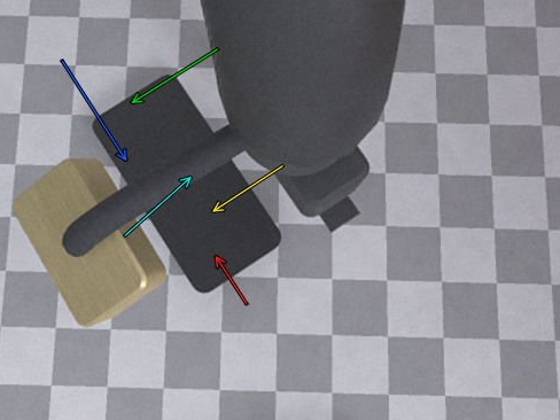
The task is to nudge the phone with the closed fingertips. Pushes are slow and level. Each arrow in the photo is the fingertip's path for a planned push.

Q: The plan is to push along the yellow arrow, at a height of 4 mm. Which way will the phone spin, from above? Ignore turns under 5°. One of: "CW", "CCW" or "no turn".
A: CW
